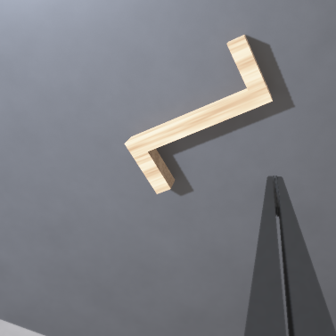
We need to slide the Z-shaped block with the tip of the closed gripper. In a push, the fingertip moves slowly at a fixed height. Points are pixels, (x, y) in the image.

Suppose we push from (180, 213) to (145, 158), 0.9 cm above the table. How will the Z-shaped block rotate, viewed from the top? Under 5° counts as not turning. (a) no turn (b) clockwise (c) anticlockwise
b
